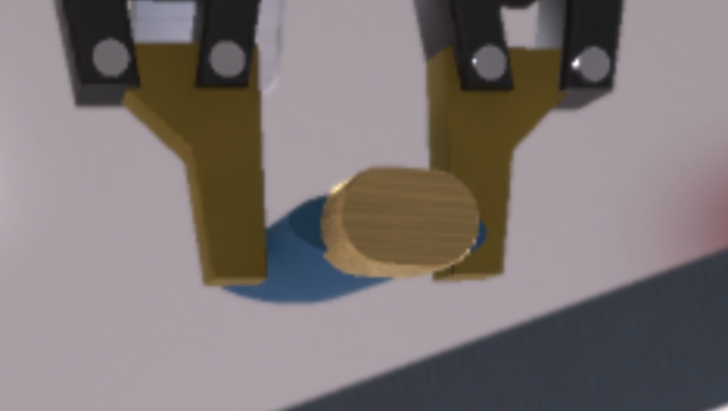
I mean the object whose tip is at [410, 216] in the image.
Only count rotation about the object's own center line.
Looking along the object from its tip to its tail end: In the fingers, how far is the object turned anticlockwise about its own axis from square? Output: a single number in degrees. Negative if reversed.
-5

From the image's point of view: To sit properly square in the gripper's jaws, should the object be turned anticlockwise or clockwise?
anticlockwise

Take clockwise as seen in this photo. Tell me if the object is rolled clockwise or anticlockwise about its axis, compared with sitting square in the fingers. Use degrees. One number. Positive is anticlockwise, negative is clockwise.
-5

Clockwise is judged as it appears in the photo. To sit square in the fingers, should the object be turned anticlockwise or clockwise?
anticlockwise
